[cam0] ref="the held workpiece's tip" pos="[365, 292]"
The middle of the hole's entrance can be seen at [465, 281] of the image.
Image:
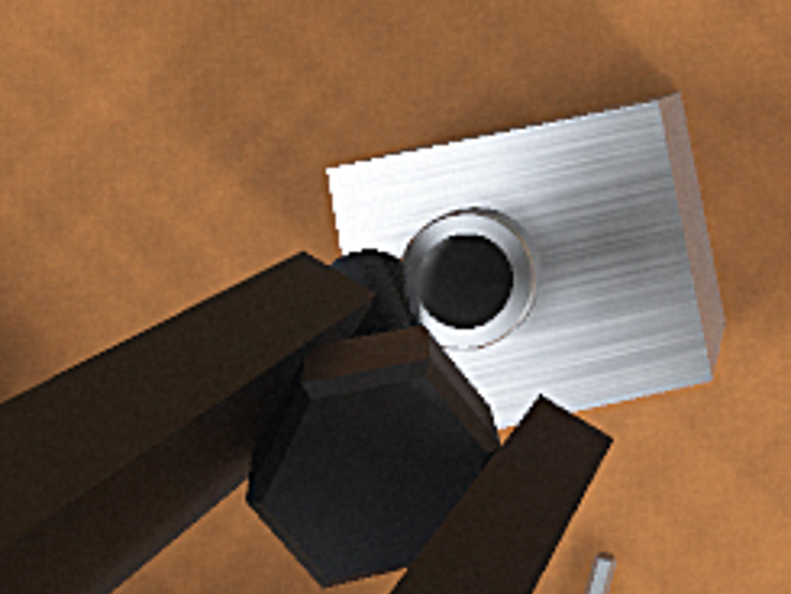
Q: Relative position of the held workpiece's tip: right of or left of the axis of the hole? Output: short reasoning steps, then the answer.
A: Tip at [365, 292], hole at [465, 281]
Gap along the axis ≈ 5.8 mm
Pushed straight in, it lands at [381, 283]
Its miss has a component of 83.2 px left
Scale that way ≈ 9.2 px/mm
Offset = 83.2 / 9.2 = 9.0 mm
Final answer: Left
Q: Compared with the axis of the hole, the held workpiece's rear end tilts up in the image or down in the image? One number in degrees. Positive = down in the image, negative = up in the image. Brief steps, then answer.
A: Tip at [365, 292]
30 mm back along its center line: [372, 392]
If it were straight, that would be at [255, 357]
The difference has a component of 41.2 px down in the image
At about 12.01 px/mm, that's 41.2 / 12.01 = 3.4 mm
Its rear end leans asin(3.4 / 30) = 7° that way, so its tip points up in the image
Final answer: 7
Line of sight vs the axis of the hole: 16 degrees
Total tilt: 19 degrees
